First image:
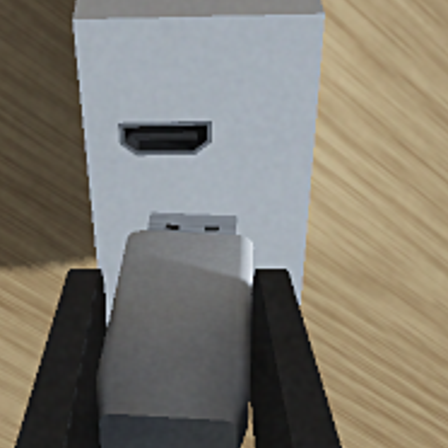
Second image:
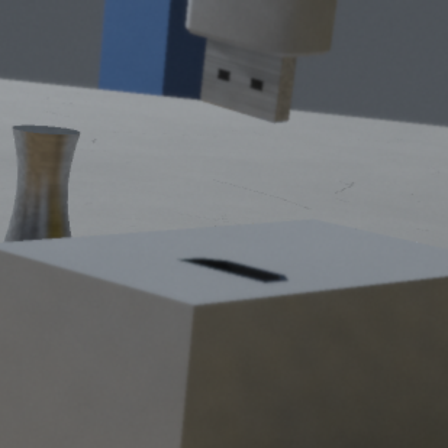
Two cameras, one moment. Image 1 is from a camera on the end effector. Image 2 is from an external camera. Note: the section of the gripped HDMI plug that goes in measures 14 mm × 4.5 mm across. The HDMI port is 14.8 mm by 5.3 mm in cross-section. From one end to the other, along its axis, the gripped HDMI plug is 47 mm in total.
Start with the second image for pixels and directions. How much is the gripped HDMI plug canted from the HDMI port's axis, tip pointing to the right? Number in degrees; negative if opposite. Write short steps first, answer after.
Tip at (248, 111)
10 mm back along its center line: (257, 34)
If it were straight, that would be at (256, 34)
The difference has a component of 1.4 px to the right
At about 7.65 px/mm, that's 1.4 / 7.65 = 0.2 mm
Its rear end leans asin(0.2 / 10) = 1° that way, so its tip points to the left
So: -1

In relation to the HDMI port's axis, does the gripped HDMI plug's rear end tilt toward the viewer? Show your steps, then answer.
If it were straight, the gripped HDMI plug would be seen about 85° from end-on
It's seen about 79° from end-on
Its rear end leans 85 - 79 = 6° toward the viewer, so its tip points away from the viewer
So: Yes

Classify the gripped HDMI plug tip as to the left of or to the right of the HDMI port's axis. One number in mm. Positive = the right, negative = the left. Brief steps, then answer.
Tip at (248, 111), HDMI port at (238, 269)
Gap along the axis ≈ 20.2 mm
Pushed straight in, it lands at (233, 261)
Its miss has a component of 5.6 px to the left
Scale that way ≈ 7.43 px/mm
Offset = 5.6 / 7.43 = 0.8 mm
So: -0.8

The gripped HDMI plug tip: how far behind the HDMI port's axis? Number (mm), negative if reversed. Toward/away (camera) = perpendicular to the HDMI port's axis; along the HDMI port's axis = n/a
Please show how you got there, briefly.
The second image: tip at (248, 111), HDMI port at (238, 269)
The first image: tip at (193, 224), HDMI port at (165, 138)
Let g be the gap along the axis, d the offset away from the second image's camera, and s the offset to the right in the second image
s ≈ -0.8 mm
In the second image it looks 21.0 mm out along the axis: 0.98 g + 0.18 d = 21.0
In the first image it looks 4.7 mm across the axis (right is positive): 0.71 d - 0.71 s = 4.7
Solving: g = 20.4 mm, d = 5.8 mm
So: 5.8
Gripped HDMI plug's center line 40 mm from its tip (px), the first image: (173, 399)
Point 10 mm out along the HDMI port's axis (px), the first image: (165, 170)
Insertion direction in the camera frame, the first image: [0.00, -0.63, 0.77]
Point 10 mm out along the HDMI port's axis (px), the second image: (245, 194)
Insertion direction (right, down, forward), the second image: [-0.08, 0.95, 0.31]
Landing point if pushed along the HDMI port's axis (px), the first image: (191, 156)

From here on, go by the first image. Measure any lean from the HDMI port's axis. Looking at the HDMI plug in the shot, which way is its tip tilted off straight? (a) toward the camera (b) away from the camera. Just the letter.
b

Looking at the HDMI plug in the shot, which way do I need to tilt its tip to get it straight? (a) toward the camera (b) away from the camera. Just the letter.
a

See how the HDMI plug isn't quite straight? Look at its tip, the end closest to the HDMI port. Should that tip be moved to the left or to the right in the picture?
Left

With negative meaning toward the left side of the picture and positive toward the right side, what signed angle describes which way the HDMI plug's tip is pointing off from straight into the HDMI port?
+5°
